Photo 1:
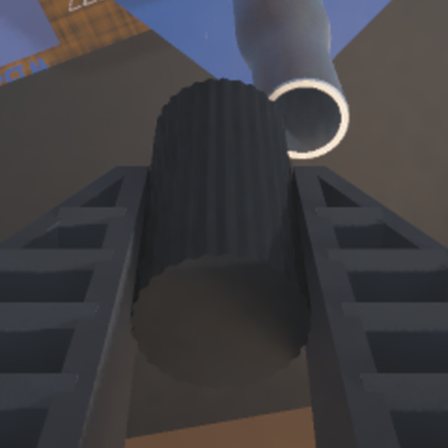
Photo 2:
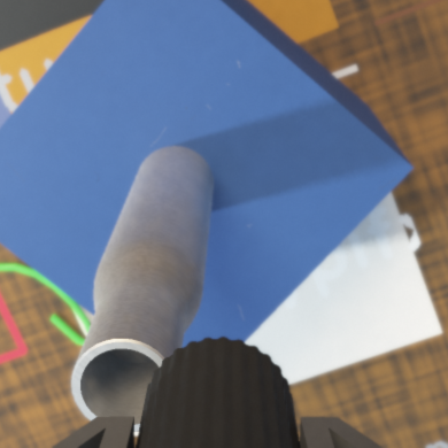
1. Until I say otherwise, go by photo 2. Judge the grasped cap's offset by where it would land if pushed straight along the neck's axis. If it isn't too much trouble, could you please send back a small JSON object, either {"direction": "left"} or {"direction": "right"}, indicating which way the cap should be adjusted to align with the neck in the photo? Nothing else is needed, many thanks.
{"direction": "left"}
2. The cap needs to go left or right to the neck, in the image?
Left
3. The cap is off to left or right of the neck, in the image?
Right
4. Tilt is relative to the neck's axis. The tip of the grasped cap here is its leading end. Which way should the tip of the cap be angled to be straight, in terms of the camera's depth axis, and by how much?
Toward the camera, 4°
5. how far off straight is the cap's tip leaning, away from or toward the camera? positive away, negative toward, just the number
+4°
